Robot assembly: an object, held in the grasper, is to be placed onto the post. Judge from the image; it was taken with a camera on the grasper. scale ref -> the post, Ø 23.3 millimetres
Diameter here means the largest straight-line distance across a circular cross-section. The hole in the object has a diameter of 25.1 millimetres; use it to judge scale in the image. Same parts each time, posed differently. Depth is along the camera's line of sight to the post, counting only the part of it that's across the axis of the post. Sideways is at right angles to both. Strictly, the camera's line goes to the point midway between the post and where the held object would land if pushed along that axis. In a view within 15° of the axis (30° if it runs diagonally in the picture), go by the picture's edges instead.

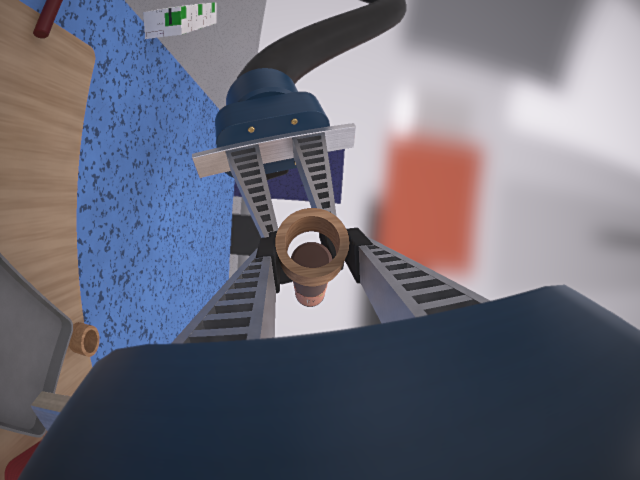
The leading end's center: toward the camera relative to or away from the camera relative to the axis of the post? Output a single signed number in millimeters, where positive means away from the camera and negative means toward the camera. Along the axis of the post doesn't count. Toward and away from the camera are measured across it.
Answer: 0
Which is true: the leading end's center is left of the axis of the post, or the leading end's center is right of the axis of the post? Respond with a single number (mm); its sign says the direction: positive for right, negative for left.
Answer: 0
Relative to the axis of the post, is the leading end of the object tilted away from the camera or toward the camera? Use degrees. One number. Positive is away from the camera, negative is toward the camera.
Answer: 0
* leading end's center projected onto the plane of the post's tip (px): (311, 260)
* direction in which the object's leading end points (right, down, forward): [-0.02, 0.37, 0.93]
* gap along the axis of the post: 11 mm

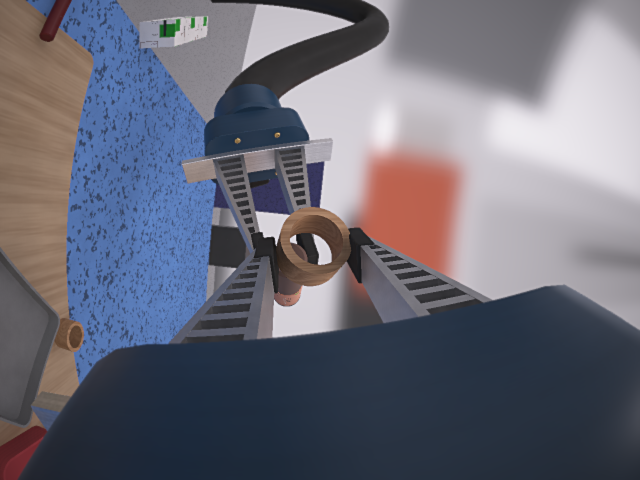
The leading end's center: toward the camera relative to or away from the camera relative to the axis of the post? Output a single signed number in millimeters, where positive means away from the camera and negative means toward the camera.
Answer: -7
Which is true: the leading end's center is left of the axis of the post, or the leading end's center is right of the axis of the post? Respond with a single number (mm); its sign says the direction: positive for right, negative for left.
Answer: 10
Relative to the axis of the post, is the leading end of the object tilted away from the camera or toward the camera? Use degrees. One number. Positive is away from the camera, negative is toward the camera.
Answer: -3
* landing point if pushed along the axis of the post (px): (303, 272)
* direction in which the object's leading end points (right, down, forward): [-0.22, 0.44, 0.87]
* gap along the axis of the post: 31 mm

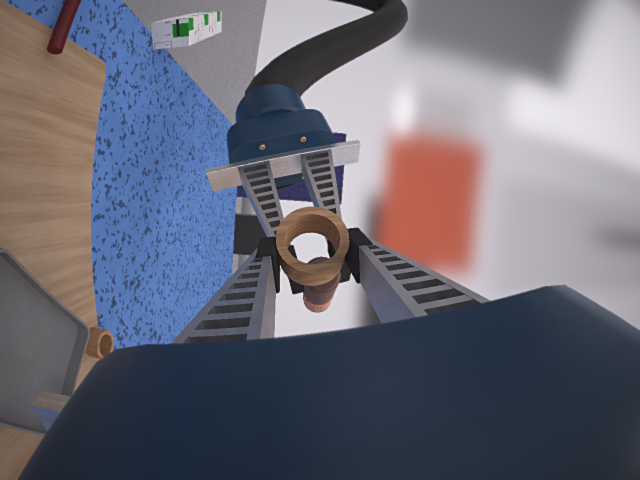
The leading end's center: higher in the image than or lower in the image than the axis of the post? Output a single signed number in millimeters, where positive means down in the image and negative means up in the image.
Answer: -2
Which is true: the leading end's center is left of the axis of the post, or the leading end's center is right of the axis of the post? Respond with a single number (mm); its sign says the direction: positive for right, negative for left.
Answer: -7
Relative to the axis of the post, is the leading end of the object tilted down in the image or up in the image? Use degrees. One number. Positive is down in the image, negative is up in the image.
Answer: 5
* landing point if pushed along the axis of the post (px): (310, 270)
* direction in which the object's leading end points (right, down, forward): [-0.04, 0.45, 0.89]
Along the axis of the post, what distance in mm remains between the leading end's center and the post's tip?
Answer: Hard to tell from nearly end-on: about 20 to 40 mm. A look from the side would help.

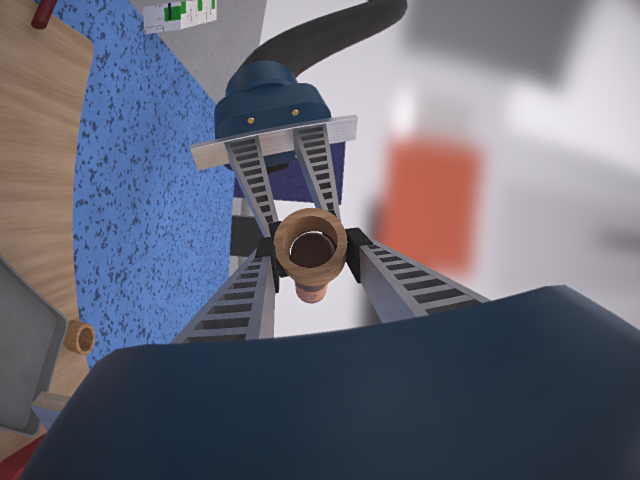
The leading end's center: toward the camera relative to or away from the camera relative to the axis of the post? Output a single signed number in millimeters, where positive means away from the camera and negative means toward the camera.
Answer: -2
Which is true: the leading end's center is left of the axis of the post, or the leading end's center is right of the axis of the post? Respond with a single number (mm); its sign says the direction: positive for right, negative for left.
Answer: 0
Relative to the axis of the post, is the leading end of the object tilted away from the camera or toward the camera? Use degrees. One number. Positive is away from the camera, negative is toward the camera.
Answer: 1
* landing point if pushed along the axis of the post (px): (313, 255)
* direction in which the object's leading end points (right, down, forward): [0.09, 0.37, 0.93]
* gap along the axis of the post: 2 mm

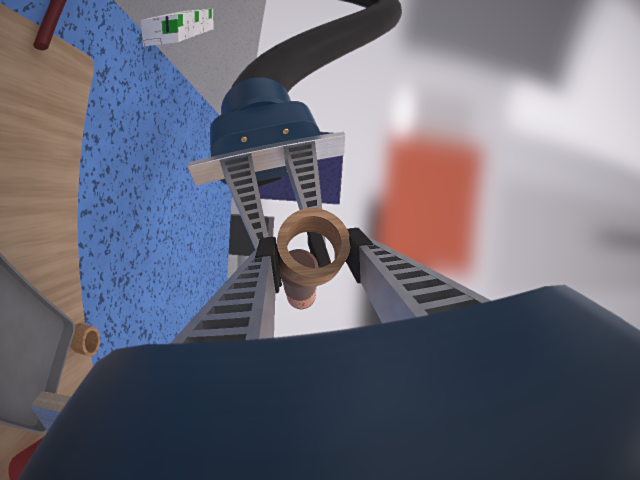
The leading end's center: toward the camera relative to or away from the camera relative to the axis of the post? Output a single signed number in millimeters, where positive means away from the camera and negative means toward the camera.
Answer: 0
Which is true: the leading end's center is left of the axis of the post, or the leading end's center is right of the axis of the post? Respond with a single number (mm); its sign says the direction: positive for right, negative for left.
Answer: 7
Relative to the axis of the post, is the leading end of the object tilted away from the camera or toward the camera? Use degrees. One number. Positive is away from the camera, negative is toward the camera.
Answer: 0
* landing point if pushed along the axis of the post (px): (310, 266)
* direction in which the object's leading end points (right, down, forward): [-0.10, 0.37, 0.92]
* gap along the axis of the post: 22 mm

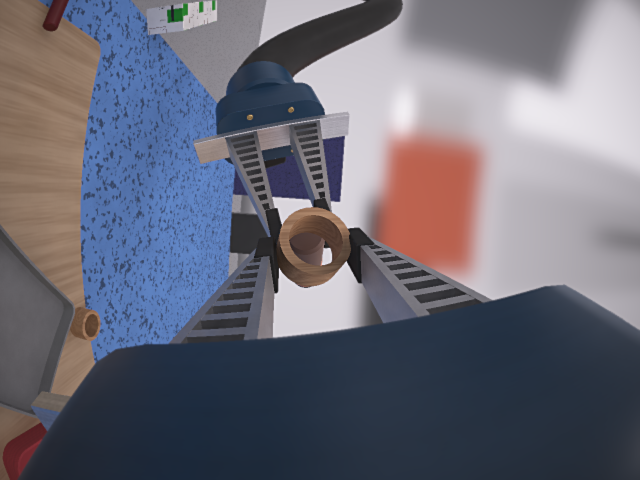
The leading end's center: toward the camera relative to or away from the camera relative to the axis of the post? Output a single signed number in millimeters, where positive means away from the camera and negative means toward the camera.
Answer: -17
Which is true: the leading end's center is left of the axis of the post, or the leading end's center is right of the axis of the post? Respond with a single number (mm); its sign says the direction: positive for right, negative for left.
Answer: 2
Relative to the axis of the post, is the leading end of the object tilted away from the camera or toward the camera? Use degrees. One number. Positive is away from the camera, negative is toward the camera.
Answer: -4
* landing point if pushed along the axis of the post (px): (308, 263)
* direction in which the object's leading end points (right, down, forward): [-0.20, 0.42, 0.88]
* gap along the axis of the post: 15 mm

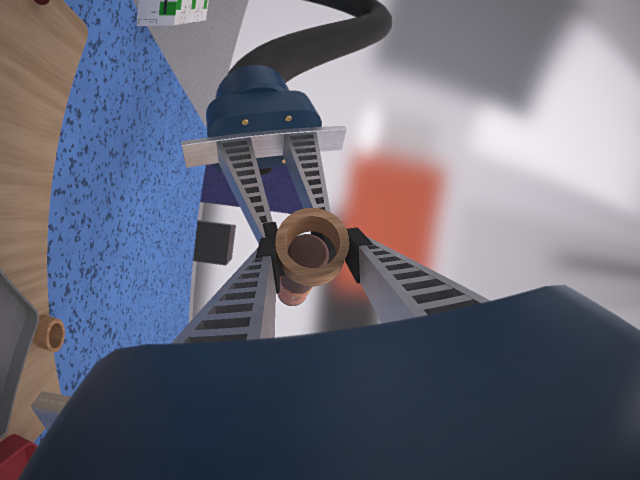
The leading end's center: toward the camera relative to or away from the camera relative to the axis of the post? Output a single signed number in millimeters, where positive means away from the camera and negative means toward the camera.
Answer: -3
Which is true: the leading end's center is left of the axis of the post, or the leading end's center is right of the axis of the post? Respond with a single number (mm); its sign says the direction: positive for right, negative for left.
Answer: 2
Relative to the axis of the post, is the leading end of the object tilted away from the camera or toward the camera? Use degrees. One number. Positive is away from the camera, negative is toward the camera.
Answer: 5
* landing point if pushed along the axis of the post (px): (309, 259)
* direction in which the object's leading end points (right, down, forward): [-0.02, 0.37, 0.93]
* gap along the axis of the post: 7 mm

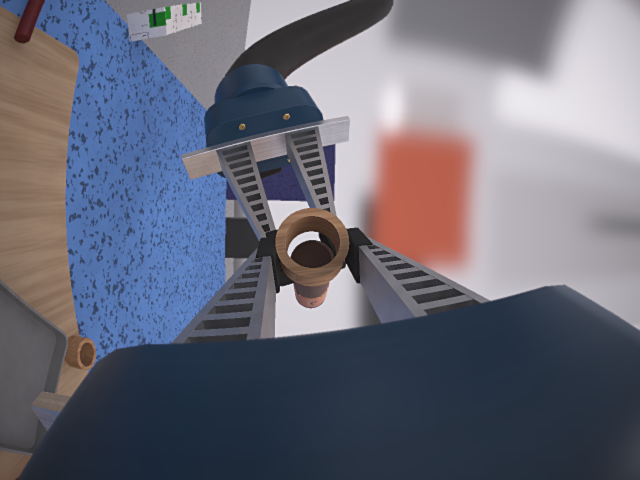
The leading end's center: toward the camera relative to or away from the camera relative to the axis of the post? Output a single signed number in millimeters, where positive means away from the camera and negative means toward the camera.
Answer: 2
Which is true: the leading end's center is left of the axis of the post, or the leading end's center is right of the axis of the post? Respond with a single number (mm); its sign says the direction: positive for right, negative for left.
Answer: -1
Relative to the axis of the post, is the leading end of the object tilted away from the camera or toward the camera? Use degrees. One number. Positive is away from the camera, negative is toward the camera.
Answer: 0
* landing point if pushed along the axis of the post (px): (311, 255)
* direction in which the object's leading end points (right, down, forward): [-0.02, 0.37, 0.93]
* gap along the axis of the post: 2 mm
